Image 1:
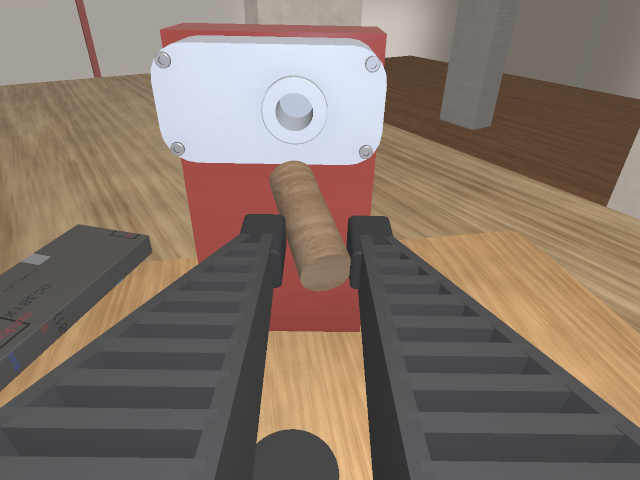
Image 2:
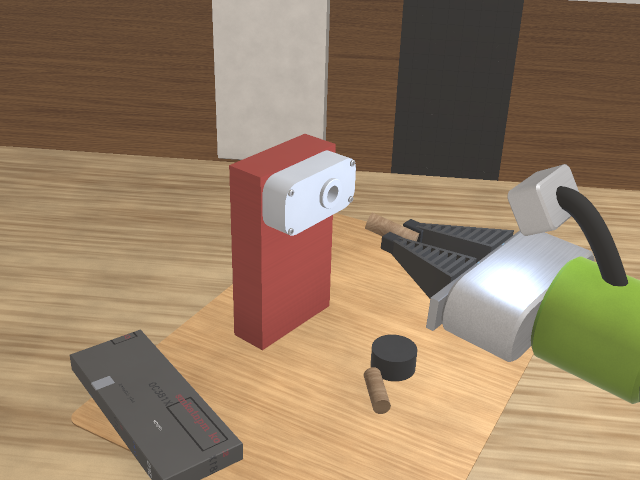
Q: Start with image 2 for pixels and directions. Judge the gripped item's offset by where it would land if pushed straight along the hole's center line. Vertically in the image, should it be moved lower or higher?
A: Higher
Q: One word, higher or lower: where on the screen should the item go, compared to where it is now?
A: higher
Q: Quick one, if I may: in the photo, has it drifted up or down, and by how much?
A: Down, 8.6 mm
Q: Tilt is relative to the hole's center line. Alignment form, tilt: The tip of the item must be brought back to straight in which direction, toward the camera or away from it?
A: The tip must be brought back 21° away from the camera.
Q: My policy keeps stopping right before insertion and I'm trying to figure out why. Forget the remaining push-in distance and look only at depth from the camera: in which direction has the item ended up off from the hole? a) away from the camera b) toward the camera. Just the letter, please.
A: a
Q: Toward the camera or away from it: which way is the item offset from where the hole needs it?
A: Away
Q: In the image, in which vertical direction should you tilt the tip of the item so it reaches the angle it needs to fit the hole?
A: Down
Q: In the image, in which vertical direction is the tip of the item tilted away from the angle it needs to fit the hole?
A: Up
